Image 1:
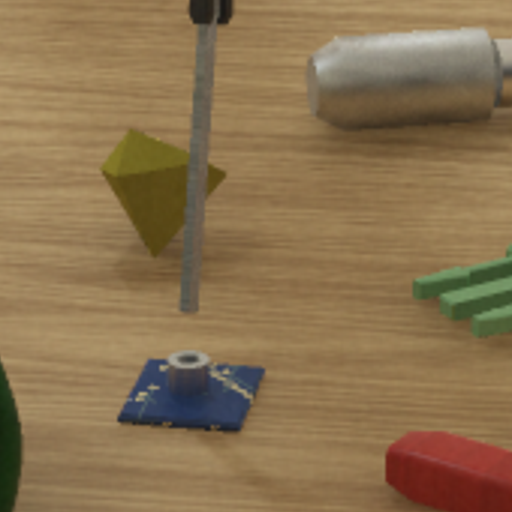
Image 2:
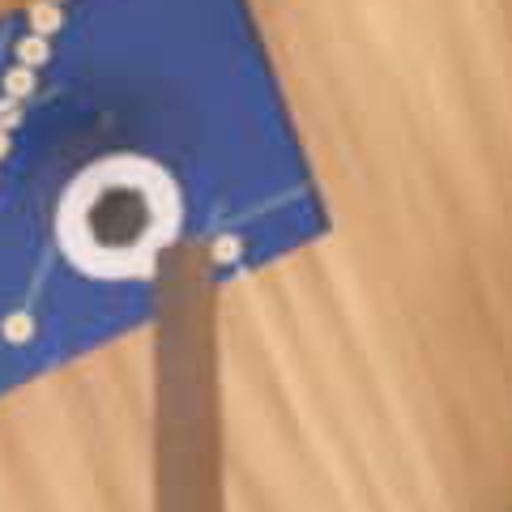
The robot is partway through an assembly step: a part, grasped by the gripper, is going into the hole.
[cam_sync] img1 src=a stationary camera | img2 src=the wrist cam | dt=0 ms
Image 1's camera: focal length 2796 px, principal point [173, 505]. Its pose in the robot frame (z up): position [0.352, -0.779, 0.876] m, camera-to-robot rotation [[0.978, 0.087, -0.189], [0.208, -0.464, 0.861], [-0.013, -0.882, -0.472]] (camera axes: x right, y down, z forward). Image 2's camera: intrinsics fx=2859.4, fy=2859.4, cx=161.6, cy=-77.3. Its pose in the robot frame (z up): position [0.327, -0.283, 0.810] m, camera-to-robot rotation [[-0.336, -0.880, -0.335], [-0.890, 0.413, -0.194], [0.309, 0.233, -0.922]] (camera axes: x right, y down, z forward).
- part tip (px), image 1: [188, 311]
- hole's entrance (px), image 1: [188, 359]
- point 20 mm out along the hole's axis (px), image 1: [187, 263]
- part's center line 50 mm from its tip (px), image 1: [206, 45]
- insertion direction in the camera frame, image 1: [0.01, 0.88, 0.47]
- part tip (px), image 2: [184, 263]
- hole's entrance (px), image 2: [119, 217]
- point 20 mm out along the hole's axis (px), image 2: [225, 335]
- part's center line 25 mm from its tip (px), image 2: [188, 489]
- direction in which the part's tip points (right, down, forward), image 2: [0.00, -0.35, 0.94]
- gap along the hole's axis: 10.4 mm
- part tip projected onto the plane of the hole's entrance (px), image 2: [131, 206]
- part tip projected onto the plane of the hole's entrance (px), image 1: [189, 361]
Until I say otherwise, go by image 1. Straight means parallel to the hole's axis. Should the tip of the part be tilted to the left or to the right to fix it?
The tip should be tilted to the right.
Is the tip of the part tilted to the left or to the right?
The tip is tilted to the left.
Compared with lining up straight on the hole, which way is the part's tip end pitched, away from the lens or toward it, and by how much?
Toward the lens, 18°
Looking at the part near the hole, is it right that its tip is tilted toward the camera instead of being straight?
Yes
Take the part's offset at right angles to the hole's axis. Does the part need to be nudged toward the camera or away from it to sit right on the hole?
Away from it
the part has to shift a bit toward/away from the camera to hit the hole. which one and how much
away, 1.0 mm
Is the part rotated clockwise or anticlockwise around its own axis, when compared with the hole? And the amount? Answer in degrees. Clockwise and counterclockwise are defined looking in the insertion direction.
clockwise, 20°
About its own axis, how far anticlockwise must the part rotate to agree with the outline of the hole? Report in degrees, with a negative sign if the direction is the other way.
20
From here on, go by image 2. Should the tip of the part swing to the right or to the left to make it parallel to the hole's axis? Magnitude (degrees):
left, 18°
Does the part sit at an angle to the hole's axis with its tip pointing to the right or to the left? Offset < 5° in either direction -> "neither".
right
